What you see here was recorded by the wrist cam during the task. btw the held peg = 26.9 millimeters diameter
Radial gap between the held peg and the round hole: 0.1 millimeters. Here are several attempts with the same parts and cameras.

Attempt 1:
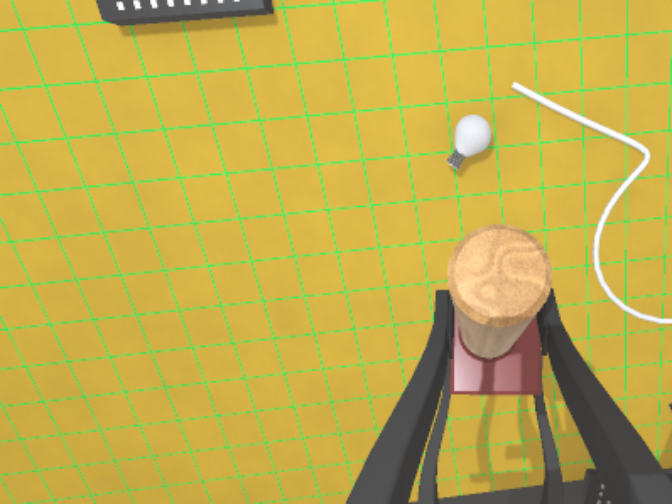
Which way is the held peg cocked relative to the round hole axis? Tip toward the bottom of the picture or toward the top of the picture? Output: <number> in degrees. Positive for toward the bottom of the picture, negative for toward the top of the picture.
1
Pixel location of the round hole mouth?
[488, 332]
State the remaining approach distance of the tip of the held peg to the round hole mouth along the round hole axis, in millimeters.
Hard to tell from nearly end-on: probably 0 to 9 mm. A side view would help.

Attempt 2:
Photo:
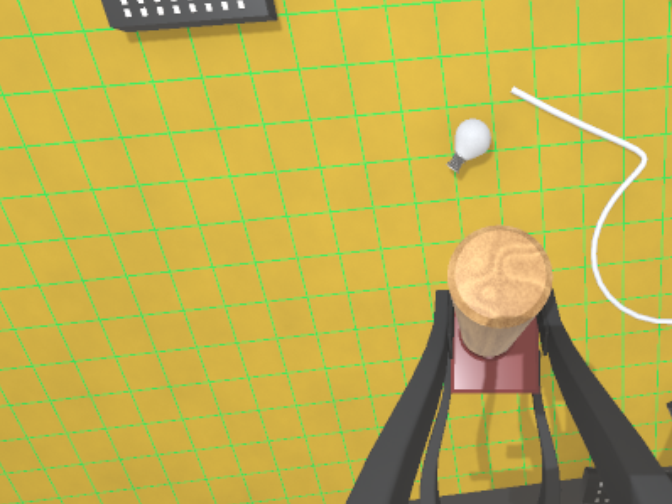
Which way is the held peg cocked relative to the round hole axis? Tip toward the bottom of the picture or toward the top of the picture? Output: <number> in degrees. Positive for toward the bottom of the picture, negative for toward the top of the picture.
0
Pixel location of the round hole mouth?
[487, 332]
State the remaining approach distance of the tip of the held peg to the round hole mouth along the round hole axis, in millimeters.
Hard to tell from nearly end-on: probably 0 to 16 mm. A side view would help.

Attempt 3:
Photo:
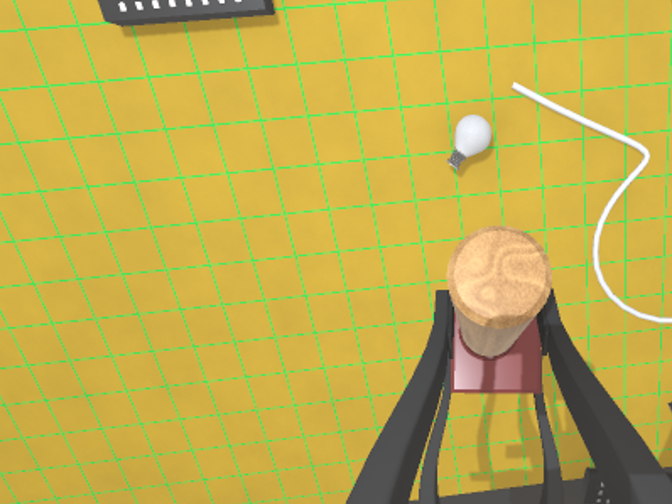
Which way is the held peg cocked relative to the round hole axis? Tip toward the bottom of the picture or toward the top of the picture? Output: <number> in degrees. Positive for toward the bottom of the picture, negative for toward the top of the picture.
0
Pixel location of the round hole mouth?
[488, 331]
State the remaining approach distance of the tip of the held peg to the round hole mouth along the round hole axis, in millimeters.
Hard to tell from nearly end-on: probably 0 to 11 mm. A side view would help.

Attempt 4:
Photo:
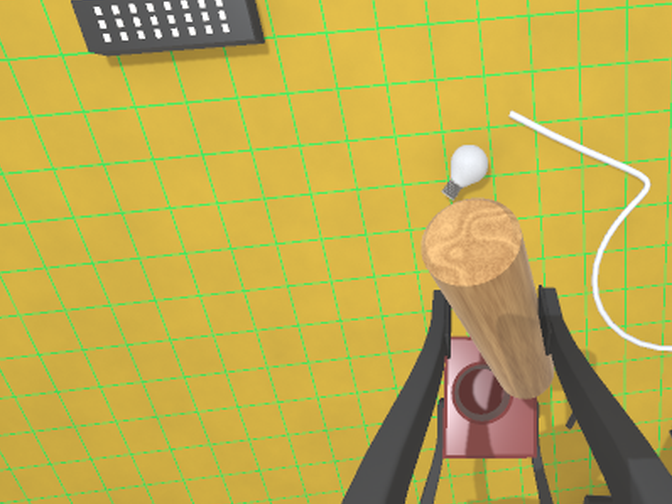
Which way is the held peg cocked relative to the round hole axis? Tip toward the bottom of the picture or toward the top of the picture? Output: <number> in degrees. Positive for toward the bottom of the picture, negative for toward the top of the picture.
16
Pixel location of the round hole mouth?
[482, 392]
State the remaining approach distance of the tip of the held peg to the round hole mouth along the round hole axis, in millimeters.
Hard to tell from nearly end-on: probably 0 to 10 mm. A side view would help.

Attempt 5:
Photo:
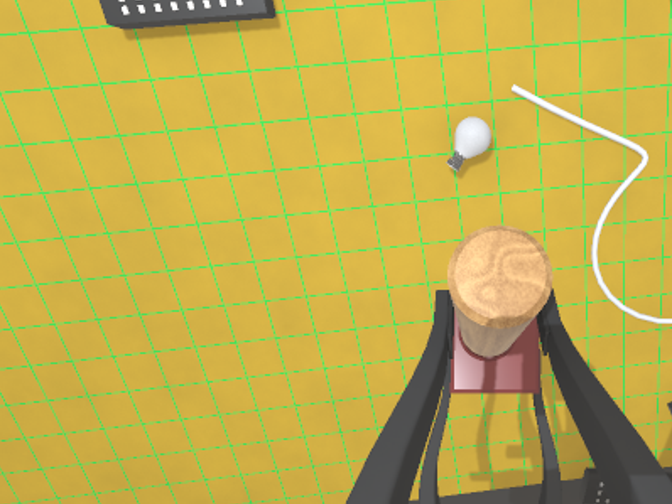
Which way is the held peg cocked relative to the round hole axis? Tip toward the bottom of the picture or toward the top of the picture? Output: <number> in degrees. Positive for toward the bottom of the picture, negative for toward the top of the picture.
0
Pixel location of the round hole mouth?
[487, 331]
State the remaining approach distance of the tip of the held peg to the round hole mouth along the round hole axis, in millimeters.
Hard to tell from nearly end-on: probably 0 to 13 mm. A side view would help.

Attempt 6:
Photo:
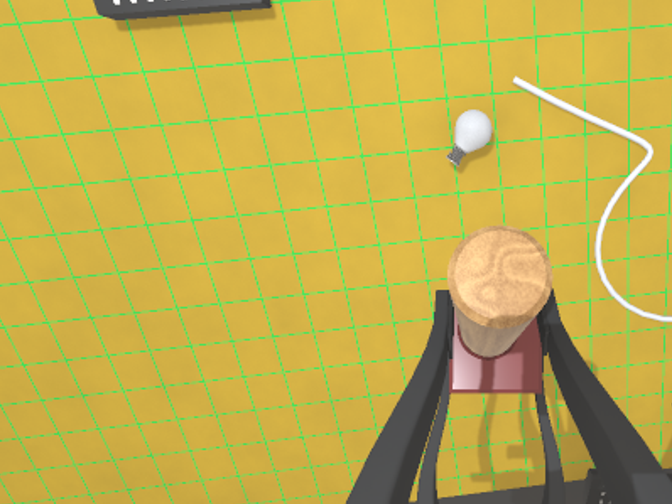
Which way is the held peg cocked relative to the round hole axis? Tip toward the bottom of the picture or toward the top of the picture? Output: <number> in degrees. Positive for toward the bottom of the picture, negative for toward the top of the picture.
0
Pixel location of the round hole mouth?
[488, 329]
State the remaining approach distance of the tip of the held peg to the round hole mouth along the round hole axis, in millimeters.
Hard to tell from nearly end-on: probably 0 to 3 mm. A side view would help.

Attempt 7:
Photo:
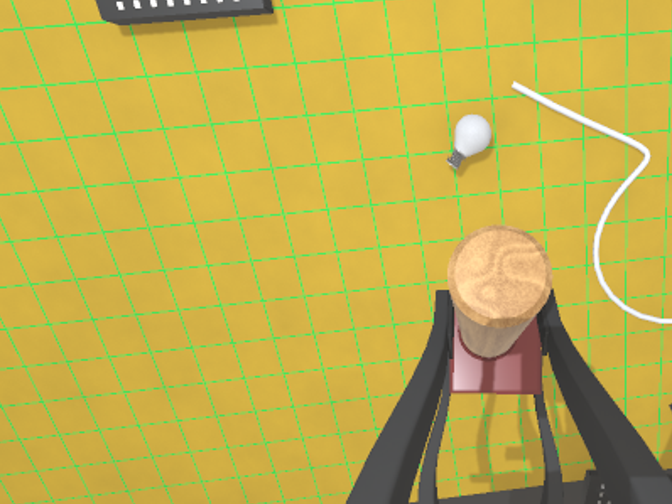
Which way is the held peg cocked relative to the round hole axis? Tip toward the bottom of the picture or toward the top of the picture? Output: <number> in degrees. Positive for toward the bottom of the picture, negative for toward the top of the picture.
0
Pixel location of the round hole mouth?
[488, 331]
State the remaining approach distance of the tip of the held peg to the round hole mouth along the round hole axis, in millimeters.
Hard to tell from nearly end-on: probably 0 to 8 mm. A side view would help.

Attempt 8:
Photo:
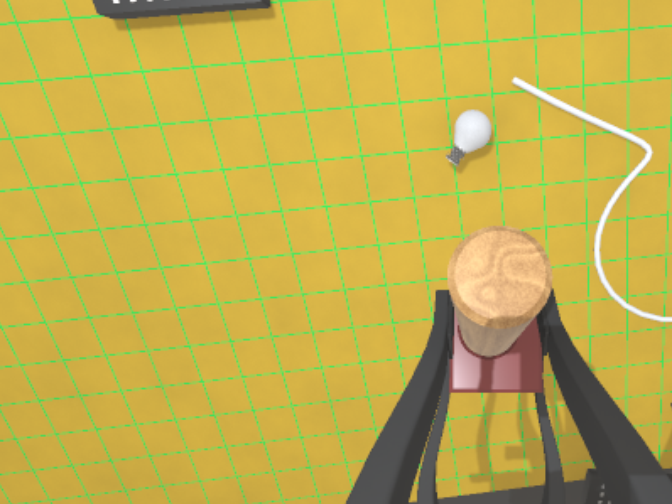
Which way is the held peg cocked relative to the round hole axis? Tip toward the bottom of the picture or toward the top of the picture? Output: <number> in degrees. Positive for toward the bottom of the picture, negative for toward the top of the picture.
0
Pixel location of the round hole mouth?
[488, 328]
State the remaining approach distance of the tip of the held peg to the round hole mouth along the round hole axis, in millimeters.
Hard to tell from nearly end-on: probably 0 to 3 mm. A side view would help.
